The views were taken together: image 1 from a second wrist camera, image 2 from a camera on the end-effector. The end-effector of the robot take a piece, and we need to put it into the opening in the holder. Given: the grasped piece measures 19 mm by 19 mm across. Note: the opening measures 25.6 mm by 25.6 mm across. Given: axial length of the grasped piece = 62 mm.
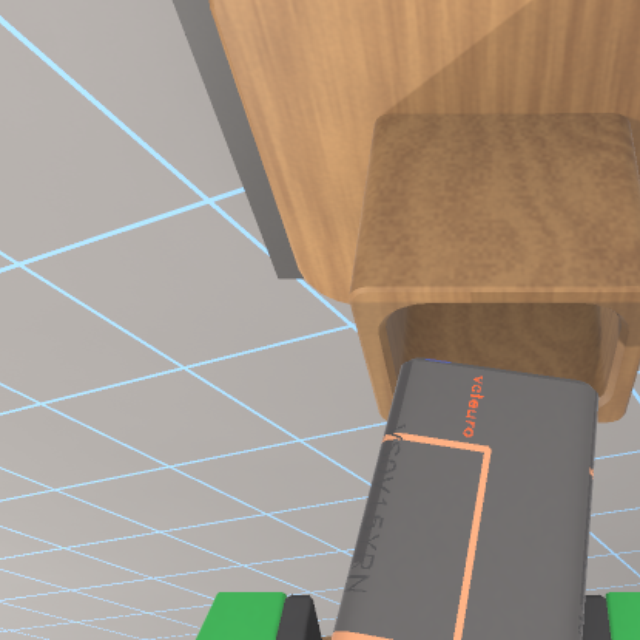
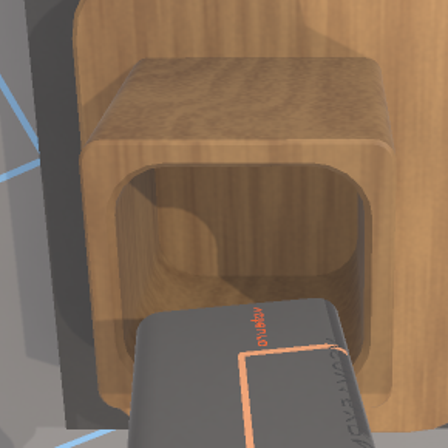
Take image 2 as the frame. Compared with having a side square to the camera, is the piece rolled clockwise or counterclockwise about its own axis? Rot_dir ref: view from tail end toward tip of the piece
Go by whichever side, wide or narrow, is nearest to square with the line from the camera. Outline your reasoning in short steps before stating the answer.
Across its tip, its midline runs from (147, 396) to (330, 377)
Square to the camera, that would run from (147, 400) to (330, 373)
So it's rolled about 3° clockwise
Answer: Clockwise

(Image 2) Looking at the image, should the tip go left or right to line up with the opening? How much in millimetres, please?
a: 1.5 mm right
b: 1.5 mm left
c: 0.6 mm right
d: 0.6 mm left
b

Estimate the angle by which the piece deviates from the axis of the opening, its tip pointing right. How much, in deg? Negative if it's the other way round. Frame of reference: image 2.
-9

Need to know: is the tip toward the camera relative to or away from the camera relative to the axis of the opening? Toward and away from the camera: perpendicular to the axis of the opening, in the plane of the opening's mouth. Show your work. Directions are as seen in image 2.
Image 2: tip at (240, 386), opening at (241, 282)
Image 1: tip at (499, 409), opening at (503, 366)
Let g be the gap along the axis, d the offset away from image 2's camera, and s the offset to the right in image 2
s ≈ 1.5 mm
In image 2 it looks 9.5 mm out along the axis: 0.55 g + 0.83 d - 0.01 s = 9.5
In image 1 it looks 4.3 mm out along the axis: 0.89 g - 0.46 d - 0.08 s = 4.3
Solving: g = 8.1 mm, d = 6.1 mm
Answer: Away

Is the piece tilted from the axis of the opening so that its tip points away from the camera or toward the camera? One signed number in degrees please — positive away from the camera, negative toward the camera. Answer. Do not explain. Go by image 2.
2
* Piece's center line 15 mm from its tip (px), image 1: (474, 567)
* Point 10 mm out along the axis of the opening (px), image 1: (503, 451)
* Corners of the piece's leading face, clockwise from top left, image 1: (407, 355), (594, 382), (578, 455), (420, 431)
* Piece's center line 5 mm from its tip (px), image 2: (243, 423)
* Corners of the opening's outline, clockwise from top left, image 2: (109, 170), (365, 169), (363, 386), (125, 387)
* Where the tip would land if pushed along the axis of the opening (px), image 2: (247, 334)
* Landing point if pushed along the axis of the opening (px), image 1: (498, 338)
